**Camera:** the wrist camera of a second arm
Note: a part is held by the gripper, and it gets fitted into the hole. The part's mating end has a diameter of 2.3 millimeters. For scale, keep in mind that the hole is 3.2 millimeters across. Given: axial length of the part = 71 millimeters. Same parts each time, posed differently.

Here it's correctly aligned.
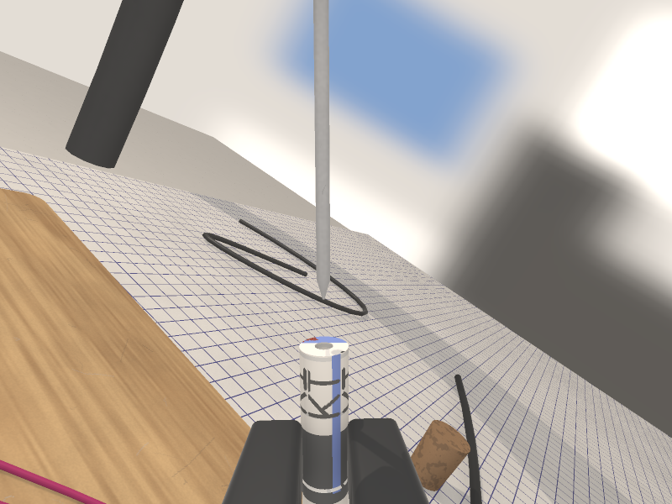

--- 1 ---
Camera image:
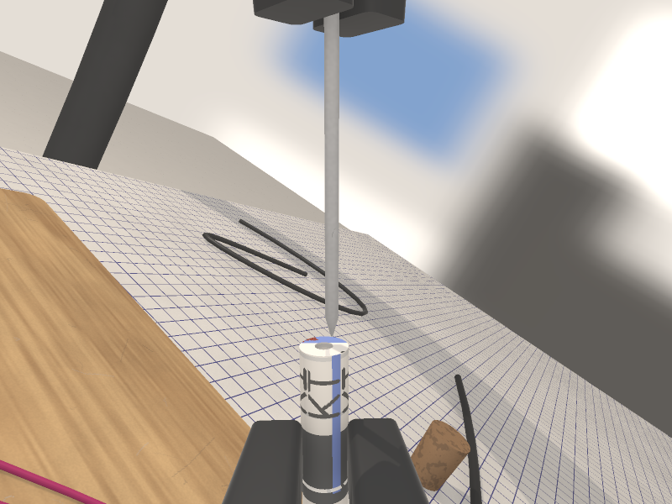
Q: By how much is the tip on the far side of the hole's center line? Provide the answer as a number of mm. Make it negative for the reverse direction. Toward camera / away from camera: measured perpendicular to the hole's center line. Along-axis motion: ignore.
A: 0.7
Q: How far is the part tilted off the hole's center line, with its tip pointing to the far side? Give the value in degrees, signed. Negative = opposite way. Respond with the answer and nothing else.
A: 1.0
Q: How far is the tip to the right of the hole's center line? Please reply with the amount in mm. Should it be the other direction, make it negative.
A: 1.4
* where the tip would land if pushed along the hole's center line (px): x=331, y=344

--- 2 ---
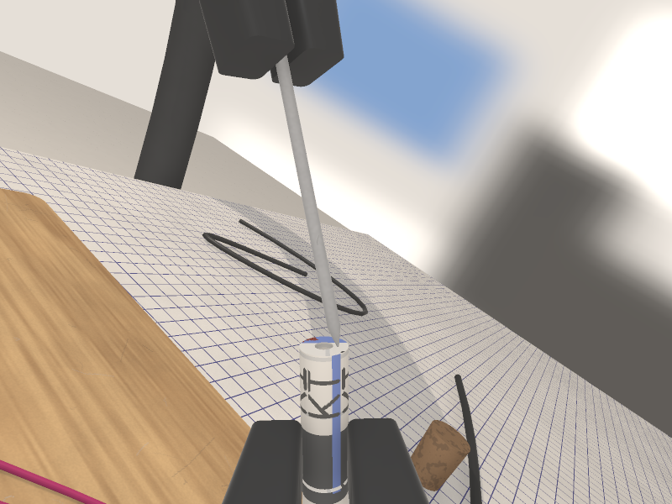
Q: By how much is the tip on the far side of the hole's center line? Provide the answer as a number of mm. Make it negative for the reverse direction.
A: -0.9
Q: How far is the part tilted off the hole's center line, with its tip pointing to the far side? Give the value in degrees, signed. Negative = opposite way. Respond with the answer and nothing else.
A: -16.2
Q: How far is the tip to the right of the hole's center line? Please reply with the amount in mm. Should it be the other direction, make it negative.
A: 2.4
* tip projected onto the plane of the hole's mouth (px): x=337, y=347

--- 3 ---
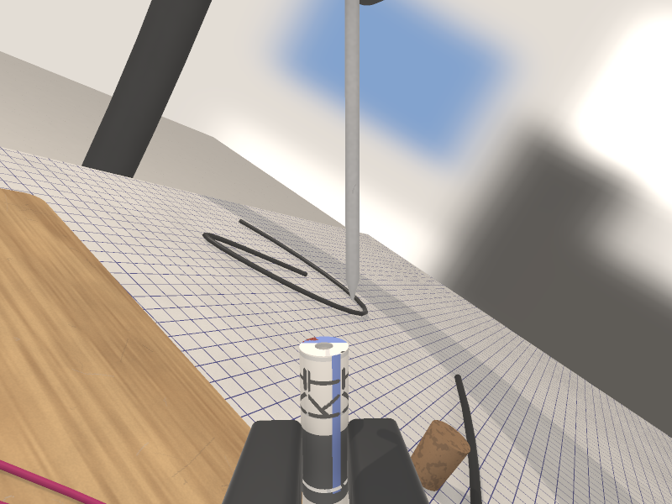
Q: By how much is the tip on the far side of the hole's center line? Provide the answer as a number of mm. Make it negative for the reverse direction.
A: -0.5
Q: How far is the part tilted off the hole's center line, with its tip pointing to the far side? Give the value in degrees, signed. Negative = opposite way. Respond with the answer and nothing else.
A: -4.7
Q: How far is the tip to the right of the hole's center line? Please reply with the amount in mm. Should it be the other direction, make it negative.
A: 5.0
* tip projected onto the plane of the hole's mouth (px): x=352, y=347

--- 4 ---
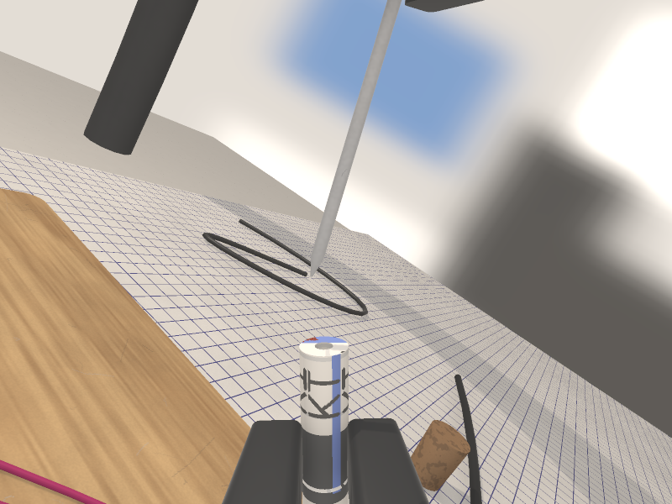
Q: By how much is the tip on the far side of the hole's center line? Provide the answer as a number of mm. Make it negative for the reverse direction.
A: 2.4
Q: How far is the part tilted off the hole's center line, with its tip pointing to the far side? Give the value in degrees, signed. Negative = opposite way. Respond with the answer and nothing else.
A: -8.1
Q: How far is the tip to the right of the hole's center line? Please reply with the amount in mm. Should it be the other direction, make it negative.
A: -2.1
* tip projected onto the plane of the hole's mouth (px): x=312, y=340
